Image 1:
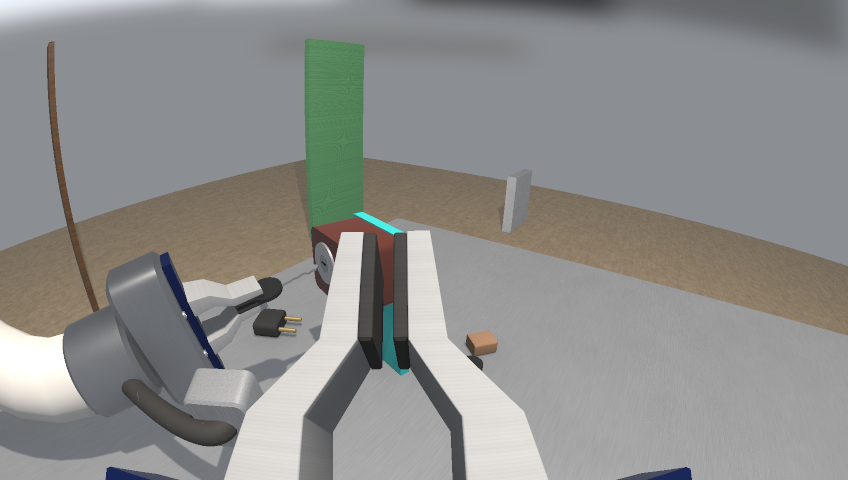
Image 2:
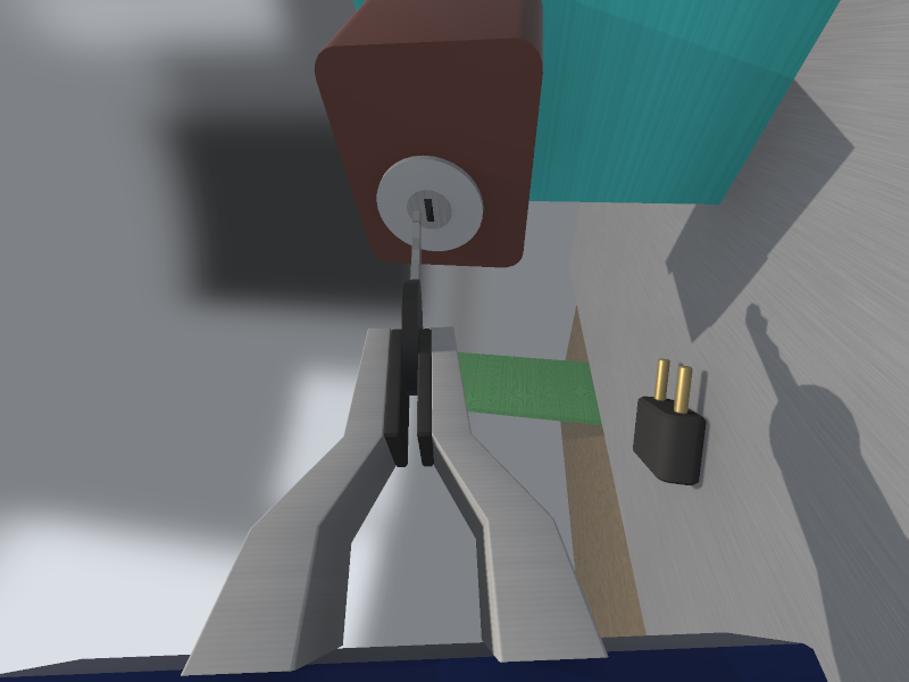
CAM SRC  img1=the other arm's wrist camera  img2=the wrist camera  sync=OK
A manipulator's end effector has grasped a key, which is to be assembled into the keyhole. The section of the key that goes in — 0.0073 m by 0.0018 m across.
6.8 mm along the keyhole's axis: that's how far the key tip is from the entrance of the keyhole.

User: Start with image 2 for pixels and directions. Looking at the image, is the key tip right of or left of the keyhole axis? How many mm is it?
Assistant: 3.0 mm left
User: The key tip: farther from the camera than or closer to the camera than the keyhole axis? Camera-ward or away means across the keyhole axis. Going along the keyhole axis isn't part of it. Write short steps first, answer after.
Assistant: Image 2: leading end at (417, 212), keyhole at (429, 210)
Image 1: leading end at (317, 266), keyhole at (323, 263)
Let g be the gap along the axis, d the offset away from image 2's camera, and s the offset to the right in image 2
s ≈ -3.0 mm
In image 2 it looks 1.5 mm out along the axis: 0.62 g + 0.79 d + 0.02 s = 1.5
In image 1 it looks 4.6 mm out along the axis: 0.93 g + 0.24 d + 0.28 s = 4.6
Solving: g = 6.7 mm, d = -3.3 mm
=> closer
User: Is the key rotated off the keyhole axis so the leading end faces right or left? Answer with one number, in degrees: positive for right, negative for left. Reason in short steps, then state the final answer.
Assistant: Leading end at (417, 212)
50 mm back along its center line: (413, 375)
If it were straight, that would be at (368, 372)
The difference has a component of 43.3 px right
At about 5.14 px/mm, that's 43.3 / 5.14 = 8.4 mm
Its tail end leans asin(8.4 / 50) = 10° that way, so its leading end points left
=> -10
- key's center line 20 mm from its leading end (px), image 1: (292, 277)
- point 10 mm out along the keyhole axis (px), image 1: (311, 267)
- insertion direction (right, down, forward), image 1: [0.77, -0.22, 0.60]
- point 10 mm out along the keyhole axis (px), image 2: (423, 233)
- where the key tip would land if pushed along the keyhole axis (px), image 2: (421, 197)
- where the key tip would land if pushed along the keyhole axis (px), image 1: (326, 263)
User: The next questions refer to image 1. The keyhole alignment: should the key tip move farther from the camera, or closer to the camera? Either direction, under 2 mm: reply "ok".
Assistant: farther
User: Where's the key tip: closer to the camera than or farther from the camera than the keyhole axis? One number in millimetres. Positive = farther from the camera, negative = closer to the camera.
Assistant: -4.5
